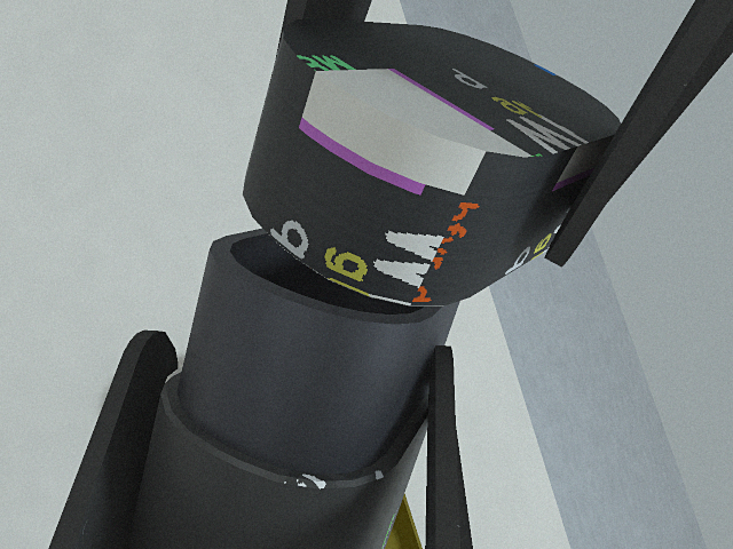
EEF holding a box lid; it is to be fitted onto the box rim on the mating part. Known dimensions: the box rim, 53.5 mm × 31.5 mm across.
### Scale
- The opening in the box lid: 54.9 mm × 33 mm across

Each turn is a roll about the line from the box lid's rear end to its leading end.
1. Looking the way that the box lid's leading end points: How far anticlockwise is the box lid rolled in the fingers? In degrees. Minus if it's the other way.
-14

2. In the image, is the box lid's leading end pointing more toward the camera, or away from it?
Away
